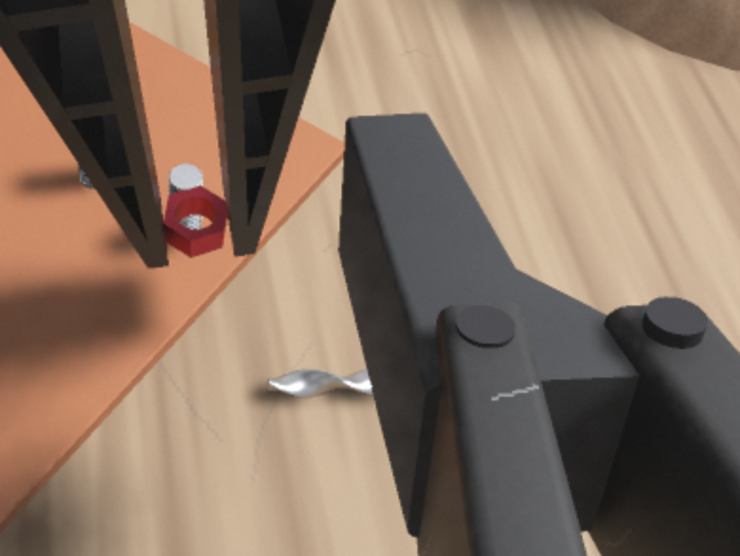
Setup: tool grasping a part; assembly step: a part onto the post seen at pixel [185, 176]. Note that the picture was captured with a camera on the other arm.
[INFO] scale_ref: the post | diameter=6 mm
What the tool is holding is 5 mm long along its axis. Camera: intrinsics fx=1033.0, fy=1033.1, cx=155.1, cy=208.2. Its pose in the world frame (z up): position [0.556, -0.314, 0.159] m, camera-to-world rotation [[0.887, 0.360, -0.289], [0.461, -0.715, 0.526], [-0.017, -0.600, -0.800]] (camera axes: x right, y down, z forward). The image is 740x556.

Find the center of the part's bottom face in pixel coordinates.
(195, 231)
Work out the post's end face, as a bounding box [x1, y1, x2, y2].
[168, 163, 202, 189]
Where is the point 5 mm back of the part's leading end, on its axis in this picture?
(195, 212)
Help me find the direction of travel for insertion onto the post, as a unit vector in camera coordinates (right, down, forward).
[0.02, 0.60, 0.80]
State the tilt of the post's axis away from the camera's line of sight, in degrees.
39
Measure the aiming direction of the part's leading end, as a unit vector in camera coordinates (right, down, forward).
[0.02, 0.60, 0.80]
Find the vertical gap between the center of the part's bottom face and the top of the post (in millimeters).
2
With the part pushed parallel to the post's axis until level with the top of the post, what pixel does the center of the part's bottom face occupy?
(195, 236)
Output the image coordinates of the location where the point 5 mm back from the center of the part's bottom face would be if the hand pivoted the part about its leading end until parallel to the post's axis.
(195, 212)
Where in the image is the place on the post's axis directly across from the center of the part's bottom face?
(185, 170)
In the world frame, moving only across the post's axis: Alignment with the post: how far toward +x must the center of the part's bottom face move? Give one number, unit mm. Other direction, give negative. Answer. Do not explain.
-7
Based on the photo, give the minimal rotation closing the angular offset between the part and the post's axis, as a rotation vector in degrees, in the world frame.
[0, 0, 0]
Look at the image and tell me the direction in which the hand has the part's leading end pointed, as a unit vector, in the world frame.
[0.00, 0.00, -1.00]
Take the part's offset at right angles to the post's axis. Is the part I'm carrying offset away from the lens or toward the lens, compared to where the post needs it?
It's offset toward the lens.
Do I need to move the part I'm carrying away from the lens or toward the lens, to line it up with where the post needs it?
I need to move it away from the lens.
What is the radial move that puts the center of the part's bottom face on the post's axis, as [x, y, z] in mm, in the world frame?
[-7.0, 10.6, 0.0]
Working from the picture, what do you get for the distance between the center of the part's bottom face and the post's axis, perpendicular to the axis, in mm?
13
